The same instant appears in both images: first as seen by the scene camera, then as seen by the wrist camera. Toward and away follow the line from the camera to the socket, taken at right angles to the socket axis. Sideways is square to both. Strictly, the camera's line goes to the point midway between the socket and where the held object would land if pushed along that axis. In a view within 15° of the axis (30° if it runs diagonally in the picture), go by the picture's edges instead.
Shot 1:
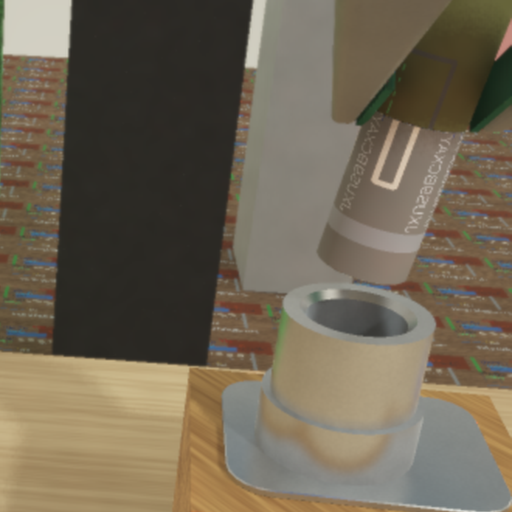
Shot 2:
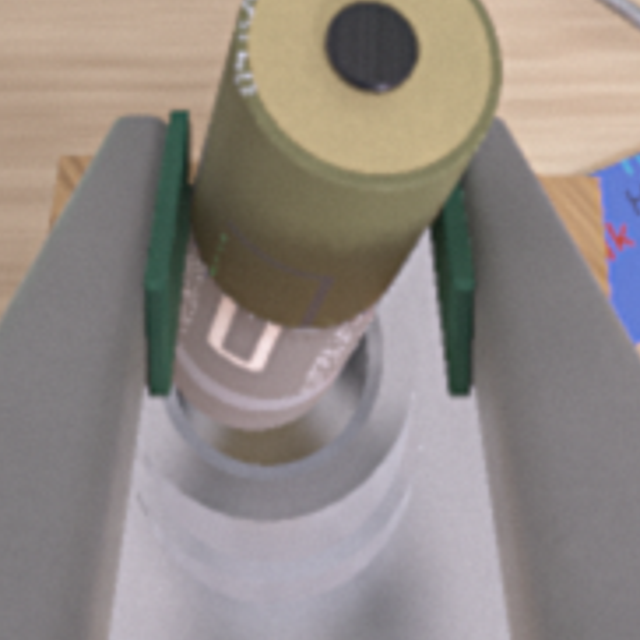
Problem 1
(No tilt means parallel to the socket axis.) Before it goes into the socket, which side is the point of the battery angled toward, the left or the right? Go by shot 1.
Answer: It's angled toward the left.

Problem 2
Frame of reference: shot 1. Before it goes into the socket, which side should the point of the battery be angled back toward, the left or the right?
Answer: It should be angled back toward the right.

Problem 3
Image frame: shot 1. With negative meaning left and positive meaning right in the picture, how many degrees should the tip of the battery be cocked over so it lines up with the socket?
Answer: 9°

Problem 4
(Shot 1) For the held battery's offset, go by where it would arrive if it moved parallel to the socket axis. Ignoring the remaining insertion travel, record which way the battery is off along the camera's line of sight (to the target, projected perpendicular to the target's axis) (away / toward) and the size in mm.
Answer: Toward, 1.4 mm

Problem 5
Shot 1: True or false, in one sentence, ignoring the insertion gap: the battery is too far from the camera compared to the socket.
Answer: False, it is not too far from the camera.

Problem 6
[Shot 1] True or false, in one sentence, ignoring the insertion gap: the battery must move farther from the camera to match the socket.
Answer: True, it must move farther from the camera.

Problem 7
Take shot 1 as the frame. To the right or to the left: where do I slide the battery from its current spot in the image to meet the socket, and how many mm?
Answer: To the right, 1.4 mm
